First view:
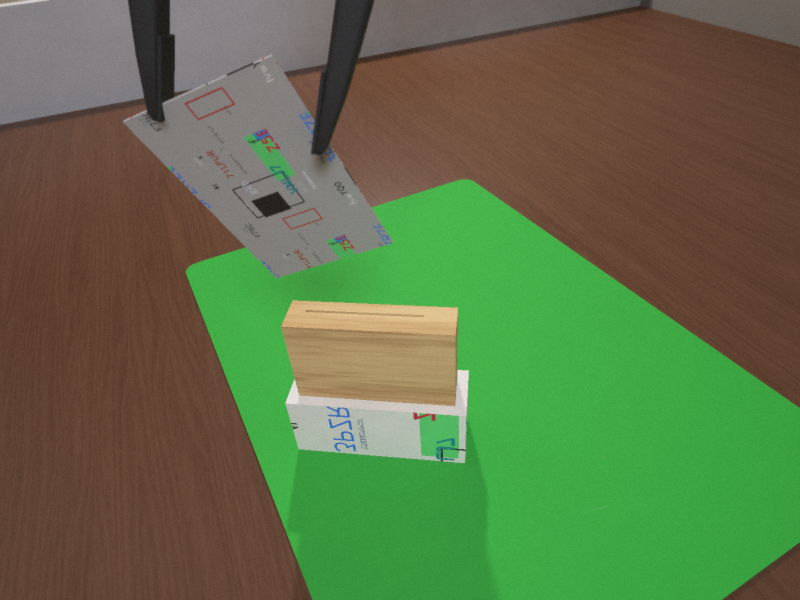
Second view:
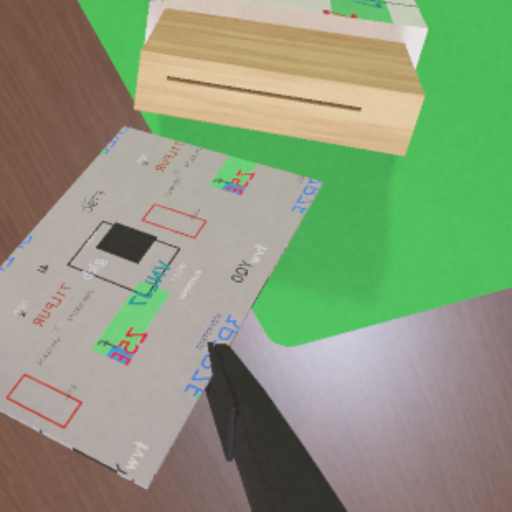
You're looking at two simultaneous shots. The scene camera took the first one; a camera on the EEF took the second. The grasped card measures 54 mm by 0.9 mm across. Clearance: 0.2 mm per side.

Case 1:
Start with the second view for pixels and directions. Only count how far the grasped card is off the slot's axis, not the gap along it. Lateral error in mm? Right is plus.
-8.8 mm
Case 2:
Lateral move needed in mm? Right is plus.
8.8 mm
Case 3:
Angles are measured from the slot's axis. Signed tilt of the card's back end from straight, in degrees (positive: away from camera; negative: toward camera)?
+16.8°
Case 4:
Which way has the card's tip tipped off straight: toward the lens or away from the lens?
Toward the lens, by 16.8°.
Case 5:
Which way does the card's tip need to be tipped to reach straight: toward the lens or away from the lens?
Away from the lens, by 16.8°.
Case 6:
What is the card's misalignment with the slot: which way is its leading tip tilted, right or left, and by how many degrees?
Right, 17.8 degrees
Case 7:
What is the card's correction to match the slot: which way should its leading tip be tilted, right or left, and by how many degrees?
Left, 17.8 degrees
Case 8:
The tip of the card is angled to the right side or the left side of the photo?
It is angled to the right side.
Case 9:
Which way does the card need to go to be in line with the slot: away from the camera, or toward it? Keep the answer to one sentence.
It needs to go toward the camera.
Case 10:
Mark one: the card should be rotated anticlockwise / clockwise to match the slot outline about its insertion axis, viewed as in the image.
clockwise
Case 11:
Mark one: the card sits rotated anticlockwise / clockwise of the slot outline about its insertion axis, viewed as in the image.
anticlockwise
